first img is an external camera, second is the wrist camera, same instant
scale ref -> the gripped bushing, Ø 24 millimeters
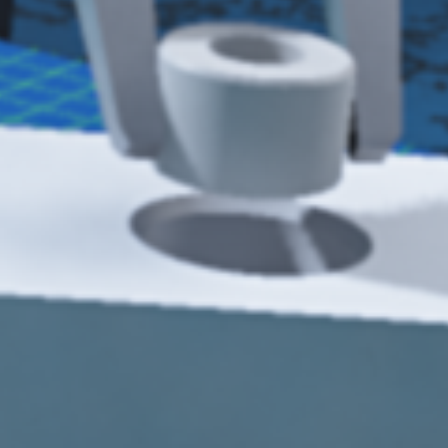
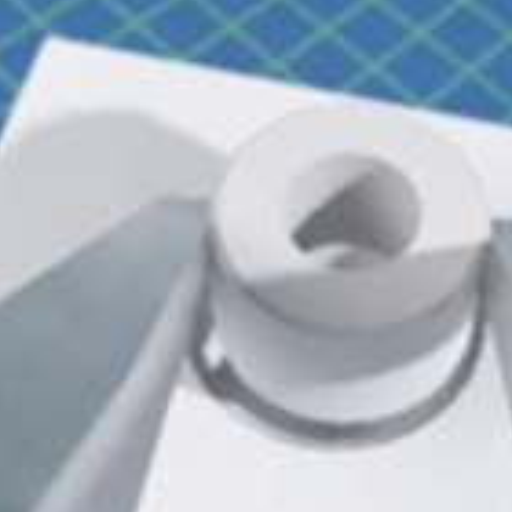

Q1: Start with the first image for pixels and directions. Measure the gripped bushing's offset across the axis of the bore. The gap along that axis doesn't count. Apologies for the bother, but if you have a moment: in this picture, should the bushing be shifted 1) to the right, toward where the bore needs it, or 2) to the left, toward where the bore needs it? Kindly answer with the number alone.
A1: 1
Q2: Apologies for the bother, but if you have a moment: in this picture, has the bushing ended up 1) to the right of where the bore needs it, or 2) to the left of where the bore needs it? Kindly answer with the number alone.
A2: 2
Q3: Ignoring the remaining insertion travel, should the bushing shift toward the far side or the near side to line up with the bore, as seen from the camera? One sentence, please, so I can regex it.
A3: It should shift toward the near side.
